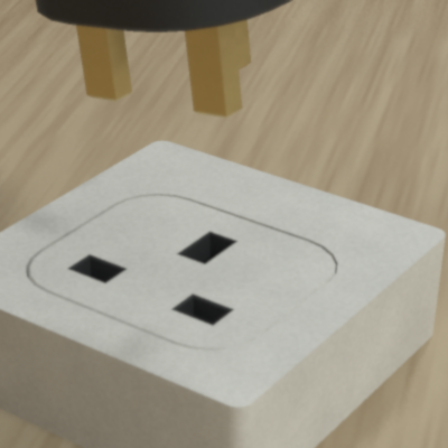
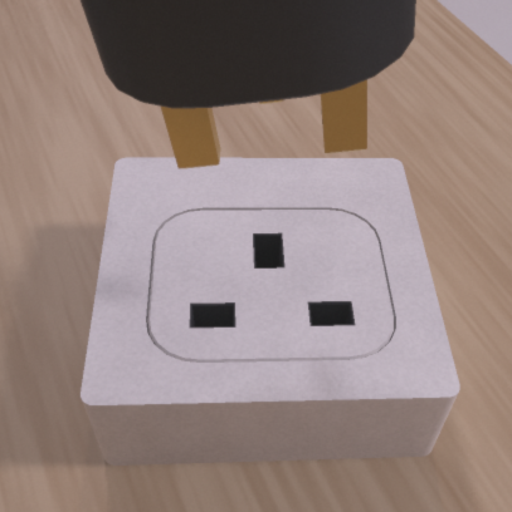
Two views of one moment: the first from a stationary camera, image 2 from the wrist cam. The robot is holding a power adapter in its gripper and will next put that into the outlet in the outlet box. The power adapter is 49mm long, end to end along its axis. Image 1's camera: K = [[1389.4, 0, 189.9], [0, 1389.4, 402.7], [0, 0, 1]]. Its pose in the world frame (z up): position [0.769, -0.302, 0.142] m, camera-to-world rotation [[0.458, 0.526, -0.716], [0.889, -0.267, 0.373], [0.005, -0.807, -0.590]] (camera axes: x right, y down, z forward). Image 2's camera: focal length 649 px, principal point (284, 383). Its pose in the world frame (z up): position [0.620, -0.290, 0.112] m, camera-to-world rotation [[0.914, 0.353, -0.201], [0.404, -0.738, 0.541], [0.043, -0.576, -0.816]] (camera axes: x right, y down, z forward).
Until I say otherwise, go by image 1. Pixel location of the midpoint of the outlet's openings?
(182, 265)

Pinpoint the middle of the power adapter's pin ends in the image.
(199, 85)

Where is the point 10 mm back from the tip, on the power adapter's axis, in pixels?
(192, 23)

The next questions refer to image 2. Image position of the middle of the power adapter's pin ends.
(271, 117)

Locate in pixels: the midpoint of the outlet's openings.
(270, 277)

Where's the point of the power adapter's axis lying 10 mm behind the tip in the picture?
(263, 55)

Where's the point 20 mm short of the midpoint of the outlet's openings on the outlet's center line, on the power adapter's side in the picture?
(273, 193)

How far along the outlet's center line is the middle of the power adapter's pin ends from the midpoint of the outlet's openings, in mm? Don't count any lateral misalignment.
31 mm

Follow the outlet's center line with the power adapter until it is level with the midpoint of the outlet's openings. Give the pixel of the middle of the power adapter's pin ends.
(267, 259)

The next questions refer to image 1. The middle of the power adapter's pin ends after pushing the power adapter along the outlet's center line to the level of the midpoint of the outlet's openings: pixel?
(197, 252)

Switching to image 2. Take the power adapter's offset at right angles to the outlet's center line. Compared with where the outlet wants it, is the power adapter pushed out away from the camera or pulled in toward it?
Pushed out

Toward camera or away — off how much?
5 mm away from the camera.

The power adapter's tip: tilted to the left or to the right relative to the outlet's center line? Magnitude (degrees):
9 deg right

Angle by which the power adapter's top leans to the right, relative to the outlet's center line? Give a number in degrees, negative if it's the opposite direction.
-9

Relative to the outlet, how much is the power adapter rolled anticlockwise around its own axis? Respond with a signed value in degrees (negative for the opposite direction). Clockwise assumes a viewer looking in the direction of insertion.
-2
